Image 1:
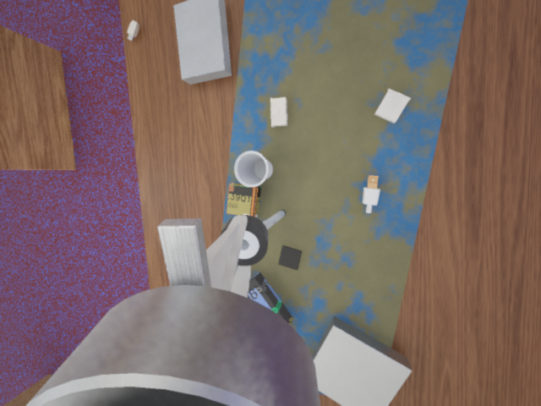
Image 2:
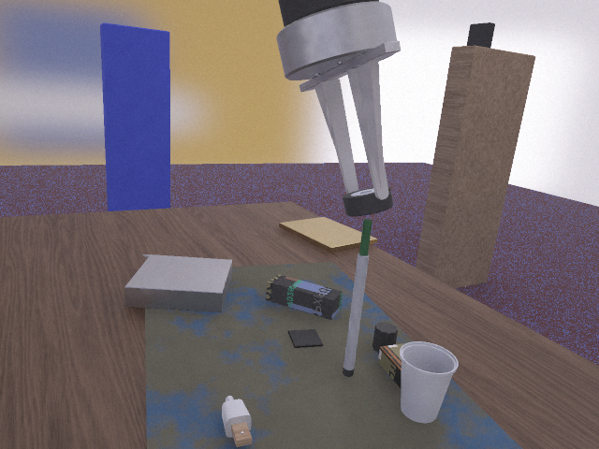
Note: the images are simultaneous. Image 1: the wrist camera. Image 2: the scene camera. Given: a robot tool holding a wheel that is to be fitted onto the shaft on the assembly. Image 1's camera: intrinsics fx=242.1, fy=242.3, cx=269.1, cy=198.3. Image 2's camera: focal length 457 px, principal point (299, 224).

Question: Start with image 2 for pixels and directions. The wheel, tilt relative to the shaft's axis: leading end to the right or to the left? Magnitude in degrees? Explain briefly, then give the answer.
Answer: Leading end at (369, 210)
10 mm back along its center line: (367, 196)
If it were straight, that would be at (371, 196)
The difference has a component of 4.4 px to the left
At about 1.39 px/mm, that's 4.4 / 1.39 = 3.2 mm
Its tail end leans asin(3.2 / 10) = 19° that way, so its leading end points to the right
Answer: 19 degrees right
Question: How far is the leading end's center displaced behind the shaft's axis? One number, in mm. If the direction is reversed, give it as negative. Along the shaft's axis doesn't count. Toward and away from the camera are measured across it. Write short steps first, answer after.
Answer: Image 2: leading end at (369, 210), shaft at (367, 220)
Image 1: leading end at (245, 235), shaft at (245, 240)
Let g be the gap along the axis, d the offset away from image 2's camera, and s the offset to the right in image 2
s ≈ 0.4 mm
In image 2 it looks 7.4 mm out along the axis: 0.96 g + 0.26 d = 7.4
In image 1 it looks -2.3 mm out along the axis: 0.45 g + 0.85 d + 0.26 s = -2.3
Solving: g = 9.9 mm, d = -8.1 mm
Answer: -8.1
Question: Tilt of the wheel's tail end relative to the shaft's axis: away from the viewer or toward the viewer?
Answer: away
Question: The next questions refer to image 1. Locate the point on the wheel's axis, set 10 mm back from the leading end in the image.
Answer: (243, 242)
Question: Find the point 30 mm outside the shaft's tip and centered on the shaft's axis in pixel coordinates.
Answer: (228, 252)
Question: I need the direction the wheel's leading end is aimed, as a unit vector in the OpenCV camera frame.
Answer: [0.05, -0.33, 0.94]
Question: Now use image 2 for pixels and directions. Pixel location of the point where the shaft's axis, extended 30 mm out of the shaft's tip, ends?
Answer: (373, 181)
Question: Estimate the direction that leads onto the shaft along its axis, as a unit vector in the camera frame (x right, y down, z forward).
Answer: [-0.08, 0.95, 0.29]
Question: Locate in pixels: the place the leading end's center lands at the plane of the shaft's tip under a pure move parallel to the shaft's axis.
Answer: (368, 223)
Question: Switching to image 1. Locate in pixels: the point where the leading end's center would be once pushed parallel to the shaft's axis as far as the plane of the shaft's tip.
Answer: (250, 232)
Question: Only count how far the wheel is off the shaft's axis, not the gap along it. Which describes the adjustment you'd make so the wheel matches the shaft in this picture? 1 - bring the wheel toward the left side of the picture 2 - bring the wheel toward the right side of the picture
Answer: 1
